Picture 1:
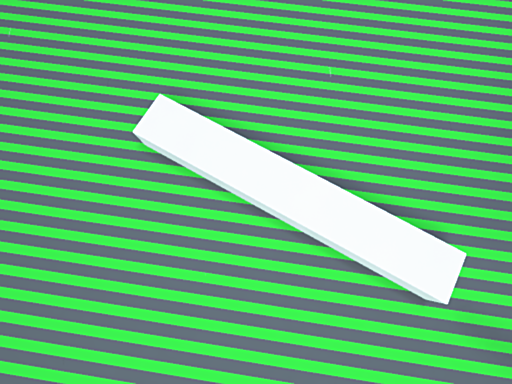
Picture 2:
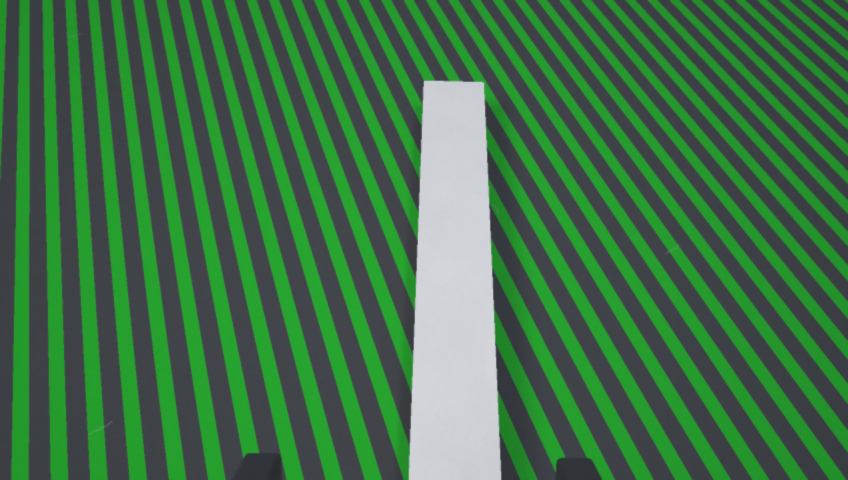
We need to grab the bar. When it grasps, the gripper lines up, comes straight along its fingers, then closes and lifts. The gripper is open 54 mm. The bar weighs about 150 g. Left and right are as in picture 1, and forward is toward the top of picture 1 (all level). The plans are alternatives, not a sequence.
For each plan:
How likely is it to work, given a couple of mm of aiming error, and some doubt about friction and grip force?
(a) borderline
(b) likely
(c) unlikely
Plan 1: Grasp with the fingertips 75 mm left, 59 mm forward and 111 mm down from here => b
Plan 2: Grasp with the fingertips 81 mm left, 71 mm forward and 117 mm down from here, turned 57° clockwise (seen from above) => c
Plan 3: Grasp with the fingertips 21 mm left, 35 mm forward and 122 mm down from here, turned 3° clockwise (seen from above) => b
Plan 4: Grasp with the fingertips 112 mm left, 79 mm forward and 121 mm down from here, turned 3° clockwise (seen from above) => b
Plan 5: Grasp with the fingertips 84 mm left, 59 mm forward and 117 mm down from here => b
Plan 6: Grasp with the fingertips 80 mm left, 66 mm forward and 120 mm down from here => b
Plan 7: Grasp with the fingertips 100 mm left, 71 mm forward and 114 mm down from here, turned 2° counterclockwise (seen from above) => b
